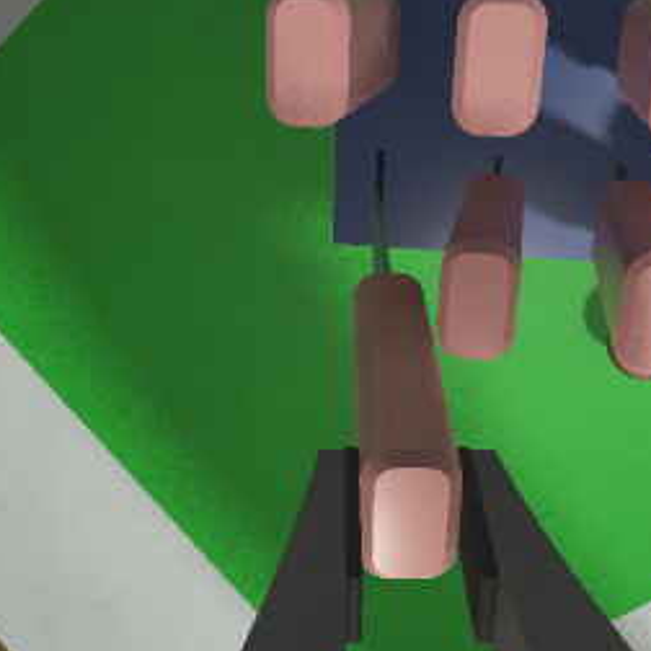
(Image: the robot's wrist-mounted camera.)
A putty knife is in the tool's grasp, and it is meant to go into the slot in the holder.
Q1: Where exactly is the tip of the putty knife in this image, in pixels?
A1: (375, 218)

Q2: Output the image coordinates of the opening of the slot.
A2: (379, 188)

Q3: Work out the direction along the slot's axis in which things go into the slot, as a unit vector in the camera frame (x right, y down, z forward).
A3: [0.18, -0.40, 0.90]

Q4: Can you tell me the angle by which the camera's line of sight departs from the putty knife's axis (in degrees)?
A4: 17

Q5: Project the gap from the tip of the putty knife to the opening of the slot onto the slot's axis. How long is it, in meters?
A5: Unclear when looking along the axis: probably 0.004 to 0.033 m. A look from the side would settle it.

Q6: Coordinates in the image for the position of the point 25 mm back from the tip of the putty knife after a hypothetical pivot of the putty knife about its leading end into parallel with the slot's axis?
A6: (361, 239)

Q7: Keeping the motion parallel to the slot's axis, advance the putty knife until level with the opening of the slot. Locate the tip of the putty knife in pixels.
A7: (380, 209)

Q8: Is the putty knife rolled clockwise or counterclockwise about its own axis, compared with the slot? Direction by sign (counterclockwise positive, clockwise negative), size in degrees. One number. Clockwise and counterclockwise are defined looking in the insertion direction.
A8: 1

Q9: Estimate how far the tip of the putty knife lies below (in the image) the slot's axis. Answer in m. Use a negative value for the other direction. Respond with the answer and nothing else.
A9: 0.006

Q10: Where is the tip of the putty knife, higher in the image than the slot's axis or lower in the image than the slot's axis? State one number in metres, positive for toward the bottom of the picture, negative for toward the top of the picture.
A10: 0.006

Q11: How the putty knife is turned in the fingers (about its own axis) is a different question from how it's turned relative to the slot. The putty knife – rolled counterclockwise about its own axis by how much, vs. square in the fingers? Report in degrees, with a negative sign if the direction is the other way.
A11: 0

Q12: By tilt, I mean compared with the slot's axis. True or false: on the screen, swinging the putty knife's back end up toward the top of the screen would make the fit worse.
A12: False

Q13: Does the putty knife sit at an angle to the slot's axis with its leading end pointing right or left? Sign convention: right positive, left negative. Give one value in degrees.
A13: -10
